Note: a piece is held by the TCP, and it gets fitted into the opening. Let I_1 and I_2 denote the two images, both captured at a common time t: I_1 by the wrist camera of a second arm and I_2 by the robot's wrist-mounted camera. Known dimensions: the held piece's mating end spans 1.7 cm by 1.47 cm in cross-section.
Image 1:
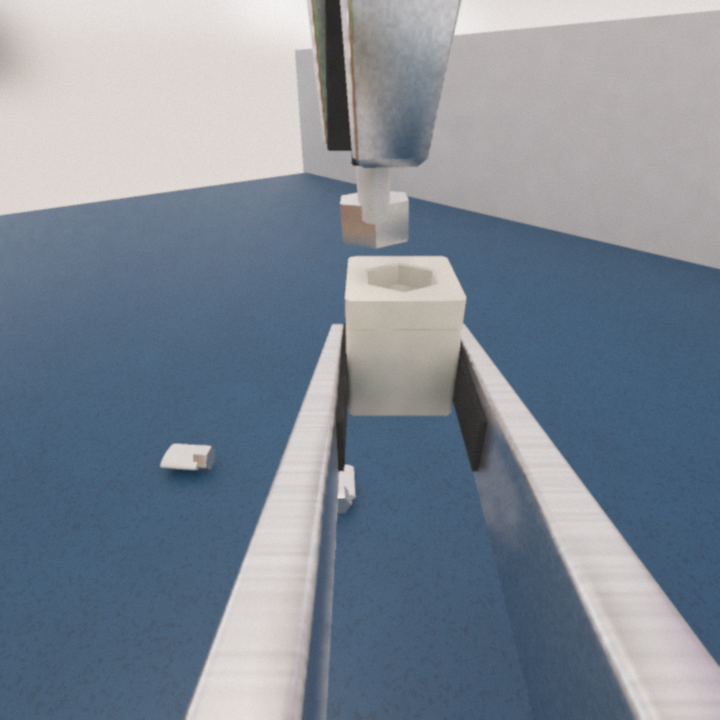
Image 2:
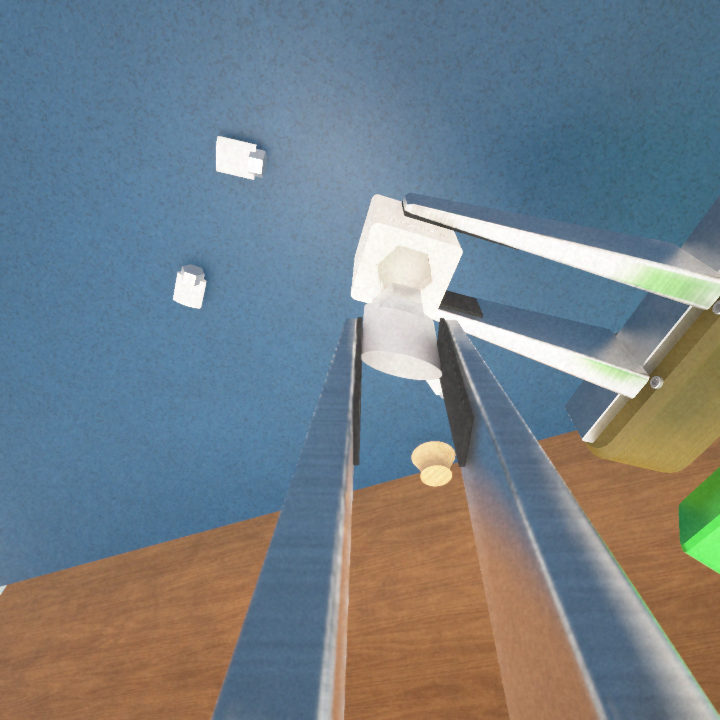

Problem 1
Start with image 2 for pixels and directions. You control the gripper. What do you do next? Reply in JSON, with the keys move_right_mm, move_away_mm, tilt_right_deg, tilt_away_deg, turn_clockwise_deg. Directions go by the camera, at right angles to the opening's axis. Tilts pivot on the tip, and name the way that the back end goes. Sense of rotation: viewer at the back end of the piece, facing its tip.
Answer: {"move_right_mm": 2.9, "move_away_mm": -5.8, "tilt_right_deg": 1, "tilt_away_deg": -2, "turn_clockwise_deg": 0}
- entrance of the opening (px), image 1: (401, 276)
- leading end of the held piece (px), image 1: (375, 237)
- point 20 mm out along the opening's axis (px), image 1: (405, 190)
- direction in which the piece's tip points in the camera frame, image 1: [0.05, 0.85, 0.52]
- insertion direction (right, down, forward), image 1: [0.01, 0.85, 0.52]
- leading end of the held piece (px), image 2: (398, 305)
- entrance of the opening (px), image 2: (404, 274)
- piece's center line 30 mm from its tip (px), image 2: (401, 365)
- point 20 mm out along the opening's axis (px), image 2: (408, 303)
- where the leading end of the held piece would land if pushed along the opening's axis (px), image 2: (397, 291)
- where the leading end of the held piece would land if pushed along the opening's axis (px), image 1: (374, 275)
